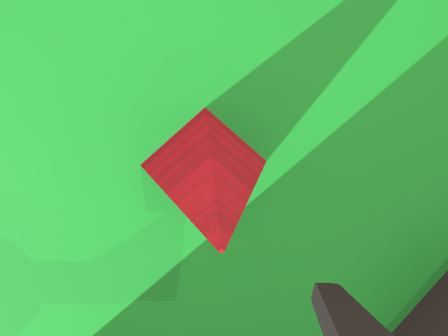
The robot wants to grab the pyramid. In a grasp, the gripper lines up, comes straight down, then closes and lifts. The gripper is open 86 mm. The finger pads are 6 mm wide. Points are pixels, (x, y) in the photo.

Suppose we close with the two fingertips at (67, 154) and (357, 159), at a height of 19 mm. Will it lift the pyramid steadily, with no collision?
No.
